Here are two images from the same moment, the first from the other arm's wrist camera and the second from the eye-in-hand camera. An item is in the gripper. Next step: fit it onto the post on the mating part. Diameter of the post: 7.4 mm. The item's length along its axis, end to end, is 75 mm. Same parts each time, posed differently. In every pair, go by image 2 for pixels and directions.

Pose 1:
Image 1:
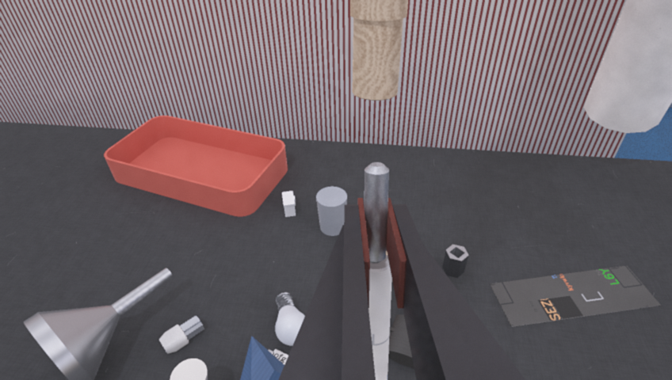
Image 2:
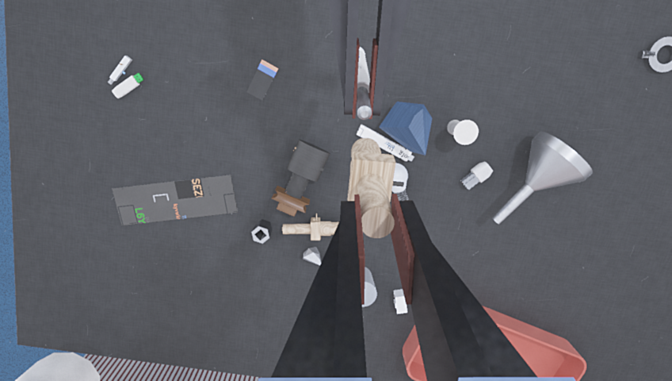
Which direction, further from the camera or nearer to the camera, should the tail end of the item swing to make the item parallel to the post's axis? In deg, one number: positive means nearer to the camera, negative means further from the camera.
-9

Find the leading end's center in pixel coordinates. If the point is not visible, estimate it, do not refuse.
(365, 151)

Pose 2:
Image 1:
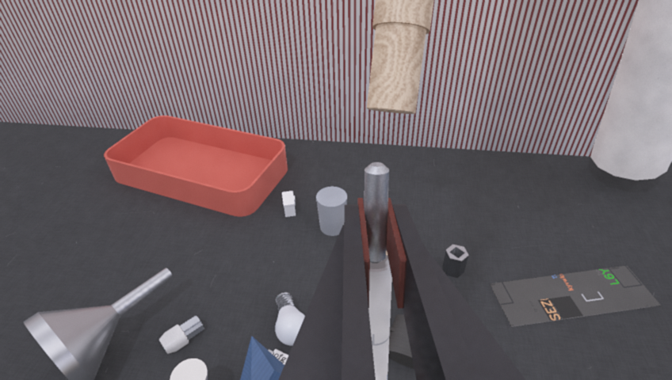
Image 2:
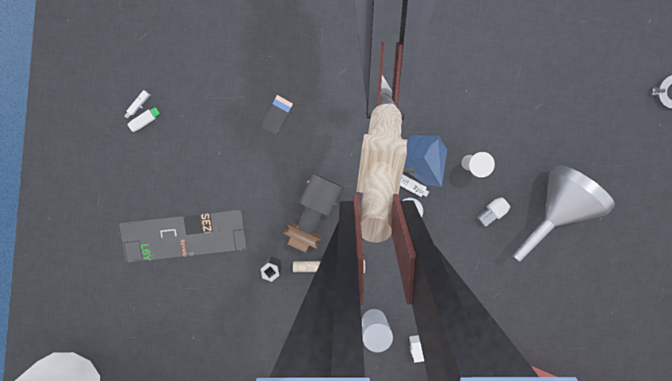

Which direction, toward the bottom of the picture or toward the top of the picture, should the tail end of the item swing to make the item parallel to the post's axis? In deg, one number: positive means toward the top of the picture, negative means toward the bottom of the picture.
15

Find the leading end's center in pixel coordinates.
(386, 117)

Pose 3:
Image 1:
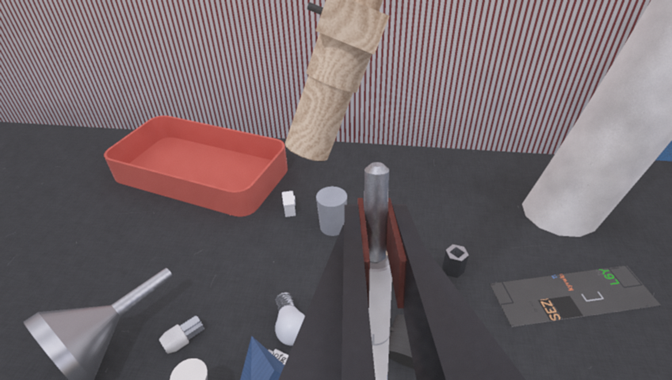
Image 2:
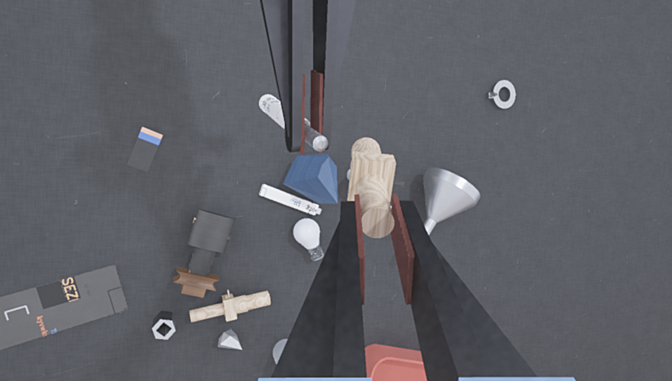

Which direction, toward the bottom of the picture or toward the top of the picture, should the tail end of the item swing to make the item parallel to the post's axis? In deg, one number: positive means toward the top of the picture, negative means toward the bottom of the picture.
1

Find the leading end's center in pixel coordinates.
(365, 151)
